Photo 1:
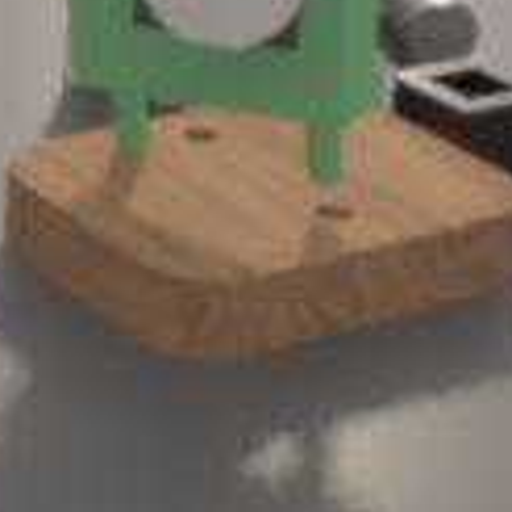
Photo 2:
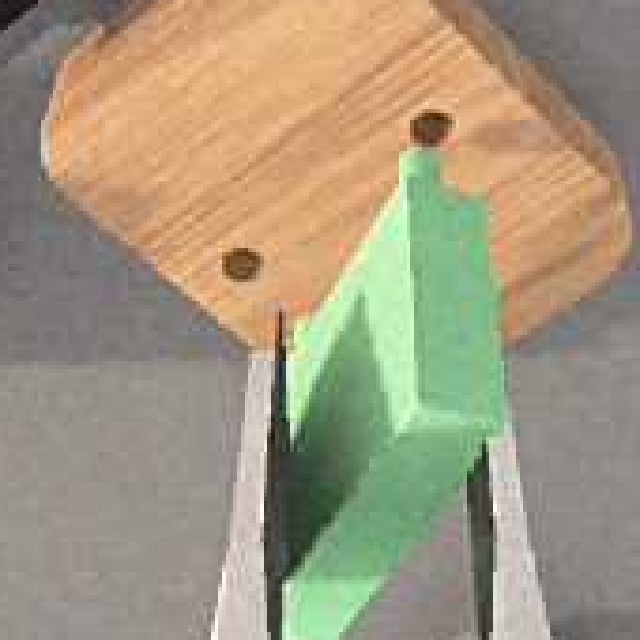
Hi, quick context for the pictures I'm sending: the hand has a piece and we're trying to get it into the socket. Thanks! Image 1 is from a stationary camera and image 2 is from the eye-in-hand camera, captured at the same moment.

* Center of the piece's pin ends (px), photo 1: [225, 164]
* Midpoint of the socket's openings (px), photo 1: [264, 172]
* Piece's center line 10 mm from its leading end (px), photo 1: [222, 98]
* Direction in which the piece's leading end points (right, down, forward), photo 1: [0.07, 0.94, 0.34]
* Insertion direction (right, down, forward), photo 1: [-0.05, 0.94, 0.35]
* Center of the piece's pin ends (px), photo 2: [364, 243]
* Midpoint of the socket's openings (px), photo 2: [335, 199]
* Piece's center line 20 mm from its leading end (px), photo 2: [366, 367]
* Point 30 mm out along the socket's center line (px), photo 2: [332, 365]
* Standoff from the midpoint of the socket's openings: 2.0 mm
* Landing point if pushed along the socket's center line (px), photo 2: [364, 234]
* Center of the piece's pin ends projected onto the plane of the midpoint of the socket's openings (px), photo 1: [224, 178]
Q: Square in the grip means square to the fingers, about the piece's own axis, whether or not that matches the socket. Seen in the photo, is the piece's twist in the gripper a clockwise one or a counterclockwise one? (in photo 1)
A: It's a clockwise twist.
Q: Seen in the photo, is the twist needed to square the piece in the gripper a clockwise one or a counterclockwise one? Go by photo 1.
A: It's a counterclockwise twist.
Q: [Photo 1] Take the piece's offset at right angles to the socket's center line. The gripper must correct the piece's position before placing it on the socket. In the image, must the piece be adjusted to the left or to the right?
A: To the right
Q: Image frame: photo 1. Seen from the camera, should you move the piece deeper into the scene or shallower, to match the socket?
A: Deeper
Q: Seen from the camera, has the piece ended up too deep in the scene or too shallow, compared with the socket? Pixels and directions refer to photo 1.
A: Too shallow
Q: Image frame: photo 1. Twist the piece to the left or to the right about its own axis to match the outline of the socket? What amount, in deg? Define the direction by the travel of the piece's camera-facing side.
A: Left, 24°
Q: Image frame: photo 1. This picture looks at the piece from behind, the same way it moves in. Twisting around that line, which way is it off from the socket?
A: Counterclockwise.
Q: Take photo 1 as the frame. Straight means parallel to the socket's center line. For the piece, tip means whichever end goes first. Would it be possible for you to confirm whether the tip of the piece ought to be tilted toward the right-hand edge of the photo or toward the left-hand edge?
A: It ought to be tilted toward the left-hand edge.
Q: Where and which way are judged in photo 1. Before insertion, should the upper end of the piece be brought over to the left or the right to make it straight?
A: right
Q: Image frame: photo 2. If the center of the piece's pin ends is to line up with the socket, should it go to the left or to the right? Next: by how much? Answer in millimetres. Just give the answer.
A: Left, 3.6 mm
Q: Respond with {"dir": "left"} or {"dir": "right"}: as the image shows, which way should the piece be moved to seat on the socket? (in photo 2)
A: {"dir": "left"}
